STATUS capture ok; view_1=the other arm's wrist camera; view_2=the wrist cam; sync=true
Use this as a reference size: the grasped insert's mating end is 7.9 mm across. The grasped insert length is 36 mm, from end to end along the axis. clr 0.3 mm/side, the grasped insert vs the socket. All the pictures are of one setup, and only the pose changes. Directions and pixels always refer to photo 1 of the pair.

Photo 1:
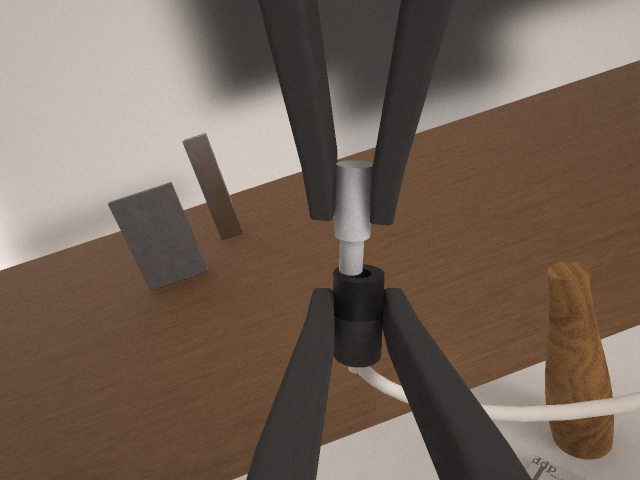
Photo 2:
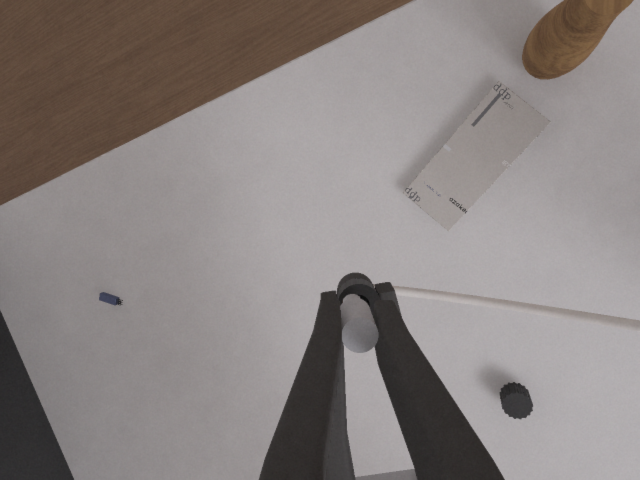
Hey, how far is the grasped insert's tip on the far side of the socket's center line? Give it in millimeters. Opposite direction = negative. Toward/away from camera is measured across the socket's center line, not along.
1.0

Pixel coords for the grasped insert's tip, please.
(350, 270)

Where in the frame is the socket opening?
(358, 273)

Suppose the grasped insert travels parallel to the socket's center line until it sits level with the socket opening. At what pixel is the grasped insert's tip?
(350, 271)

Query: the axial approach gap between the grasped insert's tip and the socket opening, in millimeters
0.4 mm

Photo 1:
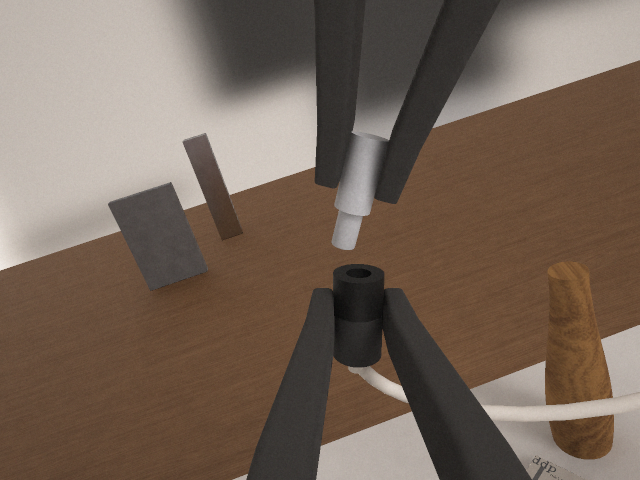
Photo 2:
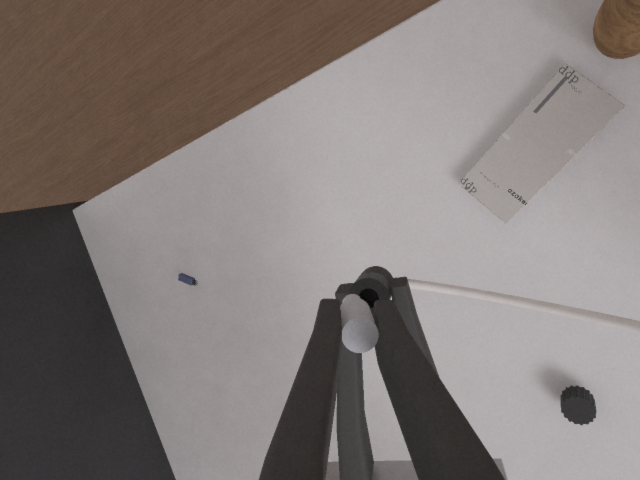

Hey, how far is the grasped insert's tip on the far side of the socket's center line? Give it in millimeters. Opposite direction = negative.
0.4

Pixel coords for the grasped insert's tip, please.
(342, 245)

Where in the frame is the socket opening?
(358, 273)

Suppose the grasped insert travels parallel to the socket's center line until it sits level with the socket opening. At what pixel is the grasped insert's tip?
(342, 272)

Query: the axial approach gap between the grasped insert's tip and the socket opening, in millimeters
9.5 mm

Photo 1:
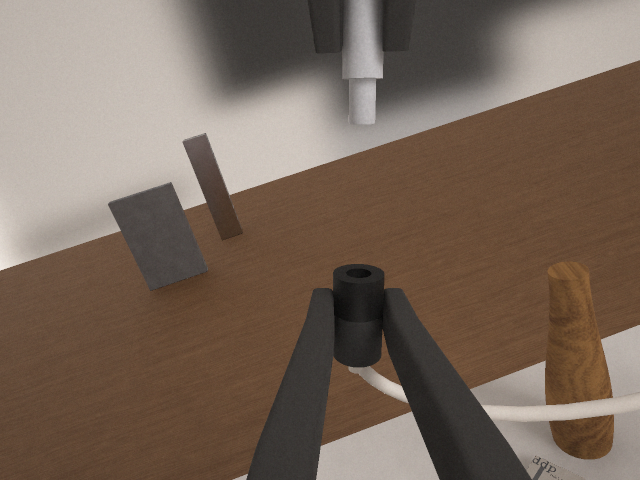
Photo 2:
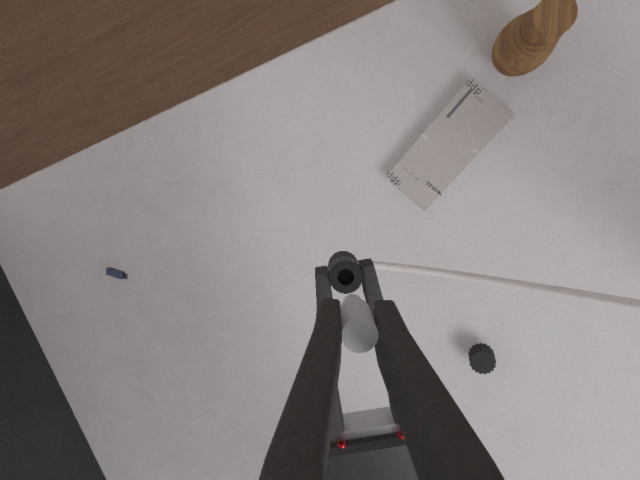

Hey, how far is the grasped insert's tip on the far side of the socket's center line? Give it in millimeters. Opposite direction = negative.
0.2

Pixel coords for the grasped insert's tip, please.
(361, 123)

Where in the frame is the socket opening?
(358, 273)

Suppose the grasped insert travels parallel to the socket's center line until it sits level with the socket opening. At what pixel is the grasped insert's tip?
(358, 272)

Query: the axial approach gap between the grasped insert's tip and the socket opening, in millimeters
48.0 mm

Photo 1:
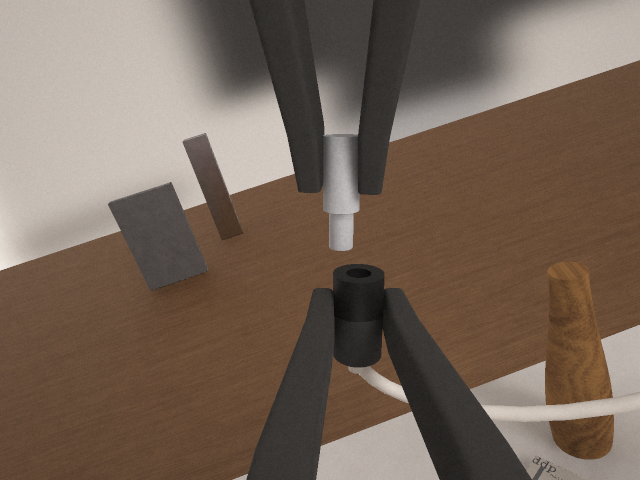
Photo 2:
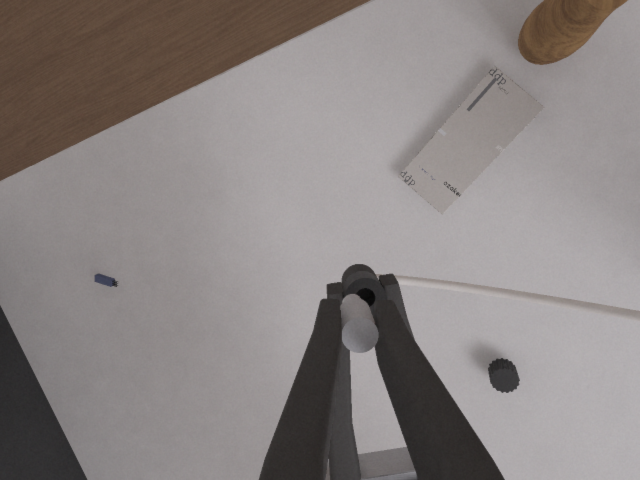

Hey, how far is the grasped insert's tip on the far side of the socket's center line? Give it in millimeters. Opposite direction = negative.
0.8

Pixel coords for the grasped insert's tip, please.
(341, 247)

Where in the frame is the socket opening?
(358, 273)

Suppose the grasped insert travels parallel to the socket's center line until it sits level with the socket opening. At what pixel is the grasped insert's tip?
(340, 271)

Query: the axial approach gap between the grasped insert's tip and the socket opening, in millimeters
8.7 mm
